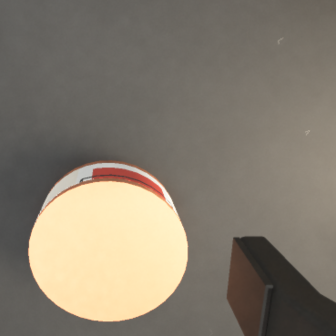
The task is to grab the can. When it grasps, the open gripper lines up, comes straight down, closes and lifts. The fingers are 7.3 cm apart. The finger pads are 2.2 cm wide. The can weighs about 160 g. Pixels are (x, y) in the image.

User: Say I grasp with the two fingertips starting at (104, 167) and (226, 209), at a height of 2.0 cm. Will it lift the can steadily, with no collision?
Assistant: No
